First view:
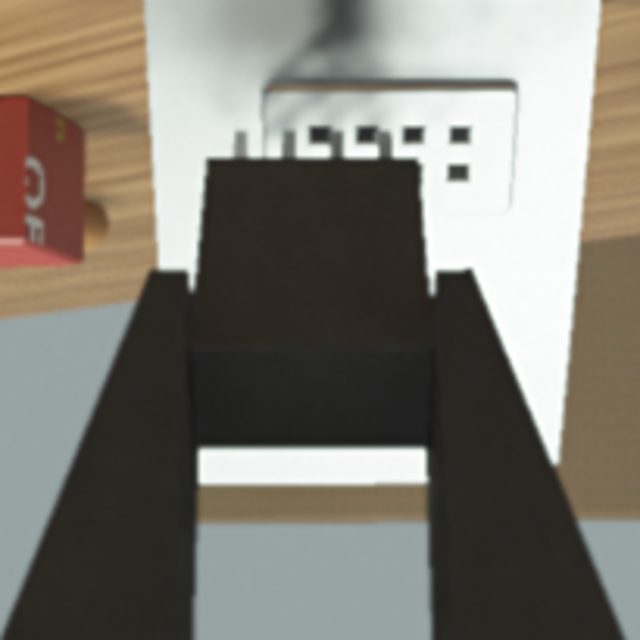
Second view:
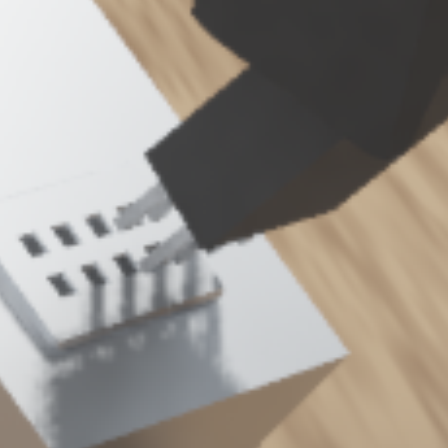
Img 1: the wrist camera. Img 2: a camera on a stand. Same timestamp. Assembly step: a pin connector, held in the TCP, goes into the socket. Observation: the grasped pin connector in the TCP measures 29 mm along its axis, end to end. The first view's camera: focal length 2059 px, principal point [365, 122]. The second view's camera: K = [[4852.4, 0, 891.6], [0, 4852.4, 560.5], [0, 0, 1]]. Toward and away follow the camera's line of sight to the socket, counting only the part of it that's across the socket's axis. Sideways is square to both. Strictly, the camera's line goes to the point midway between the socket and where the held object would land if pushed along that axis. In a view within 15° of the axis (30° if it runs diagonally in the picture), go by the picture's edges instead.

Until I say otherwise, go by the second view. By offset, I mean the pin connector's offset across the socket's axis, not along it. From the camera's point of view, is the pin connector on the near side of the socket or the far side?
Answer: The far side.
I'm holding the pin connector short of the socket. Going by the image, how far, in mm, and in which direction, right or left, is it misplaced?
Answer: 3 mm, right
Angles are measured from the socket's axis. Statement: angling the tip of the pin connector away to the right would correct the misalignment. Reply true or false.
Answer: true
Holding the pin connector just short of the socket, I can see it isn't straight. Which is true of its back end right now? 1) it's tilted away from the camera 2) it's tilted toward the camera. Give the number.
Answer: 2
